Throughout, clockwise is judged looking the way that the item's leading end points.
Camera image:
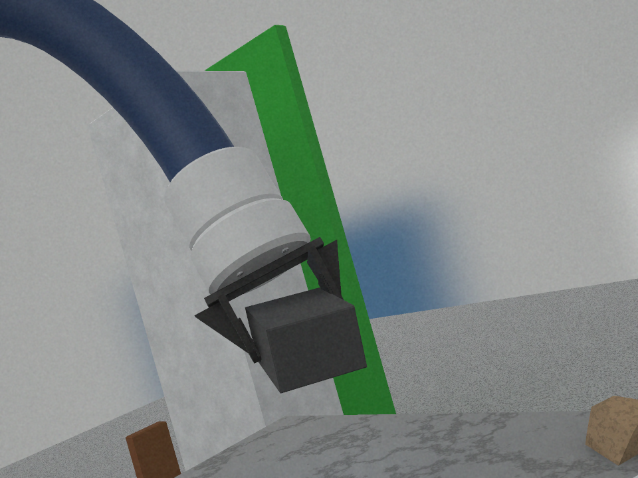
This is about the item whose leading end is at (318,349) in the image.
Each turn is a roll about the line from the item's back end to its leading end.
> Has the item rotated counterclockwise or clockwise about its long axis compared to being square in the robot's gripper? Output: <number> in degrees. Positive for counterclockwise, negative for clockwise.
+14
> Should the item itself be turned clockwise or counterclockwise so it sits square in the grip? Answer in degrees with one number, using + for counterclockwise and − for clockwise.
-14
